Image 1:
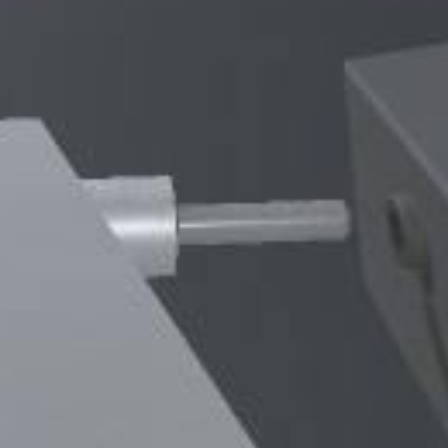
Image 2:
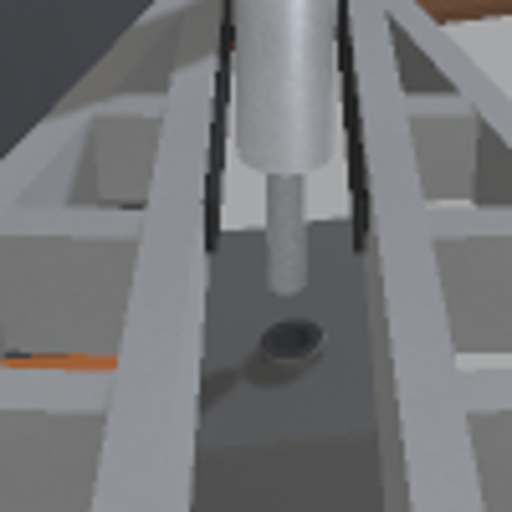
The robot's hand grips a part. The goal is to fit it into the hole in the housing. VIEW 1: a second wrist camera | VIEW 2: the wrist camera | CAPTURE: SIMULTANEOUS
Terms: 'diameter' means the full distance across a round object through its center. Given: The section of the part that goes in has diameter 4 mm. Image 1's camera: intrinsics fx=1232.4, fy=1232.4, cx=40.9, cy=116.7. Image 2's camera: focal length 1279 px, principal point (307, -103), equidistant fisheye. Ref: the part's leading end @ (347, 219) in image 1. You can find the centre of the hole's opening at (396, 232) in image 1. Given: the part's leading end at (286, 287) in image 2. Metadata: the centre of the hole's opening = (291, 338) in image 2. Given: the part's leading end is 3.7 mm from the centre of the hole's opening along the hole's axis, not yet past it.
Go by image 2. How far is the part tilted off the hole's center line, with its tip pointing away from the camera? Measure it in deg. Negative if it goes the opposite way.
1
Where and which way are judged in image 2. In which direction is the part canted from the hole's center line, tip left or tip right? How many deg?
left, 8 degrees
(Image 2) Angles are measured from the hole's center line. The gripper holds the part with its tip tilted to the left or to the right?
The tip is tilted to the left.
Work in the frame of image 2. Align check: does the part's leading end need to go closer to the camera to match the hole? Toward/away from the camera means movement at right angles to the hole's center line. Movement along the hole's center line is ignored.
yes
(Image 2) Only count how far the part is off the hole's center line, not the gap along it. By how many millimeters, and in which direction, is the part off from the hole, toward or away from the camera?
5 mm away from the camera
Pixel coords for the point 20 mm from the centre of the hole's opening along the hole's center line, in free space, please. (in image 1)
(194, 265)
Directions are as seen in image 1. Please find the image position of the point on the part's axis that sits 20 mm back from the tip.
(151, 226)
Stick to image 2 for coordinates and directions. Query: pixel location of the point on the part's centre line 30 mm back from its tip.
(285, 46)
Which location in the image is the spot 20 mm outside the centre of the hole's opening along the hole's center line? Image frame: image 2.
(263, 188)
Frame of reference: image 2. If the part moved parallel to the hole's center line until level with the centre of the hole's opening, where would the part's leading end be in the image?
(290, 313)
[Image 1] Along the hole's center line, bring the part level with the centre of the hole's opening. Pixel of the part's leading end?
(383, 213)
